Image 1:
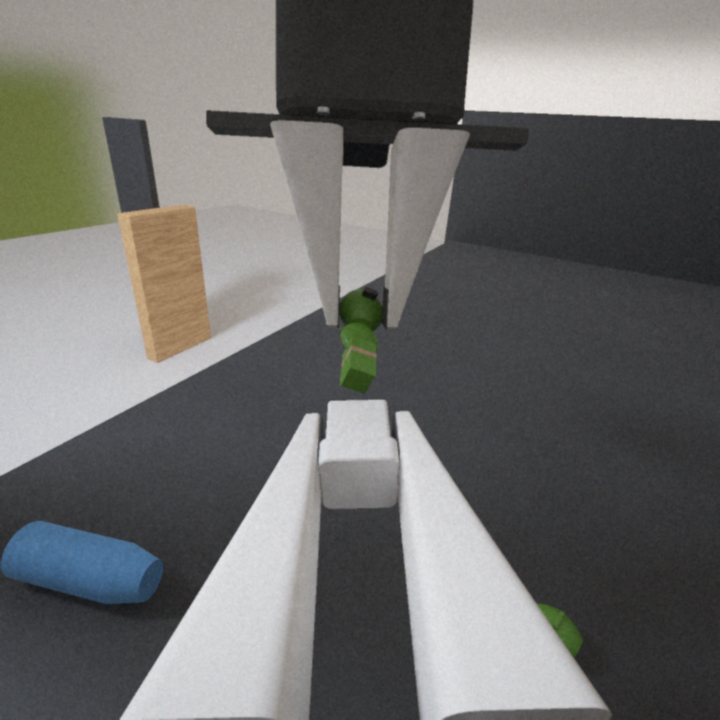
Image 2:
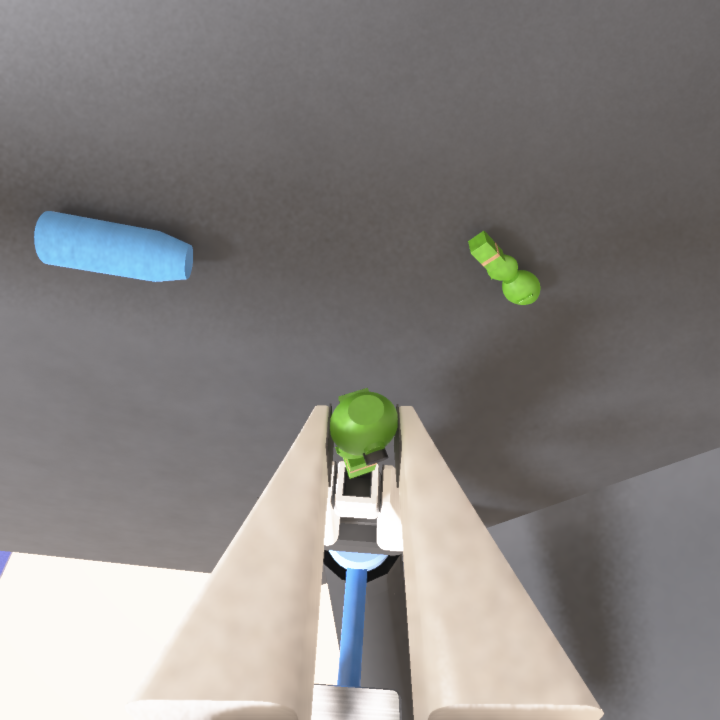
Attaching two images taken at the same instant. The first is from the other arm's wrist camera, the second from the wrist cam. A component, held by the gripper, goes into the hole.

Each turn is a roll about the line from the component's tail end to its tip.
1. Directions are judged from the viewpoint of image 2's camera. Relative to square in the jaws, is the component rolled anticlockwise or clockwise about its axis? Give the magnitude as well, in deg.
anticlockwise, 20°
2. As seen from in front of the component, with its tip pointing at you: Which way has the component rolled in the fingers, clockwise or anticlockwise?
clockwise
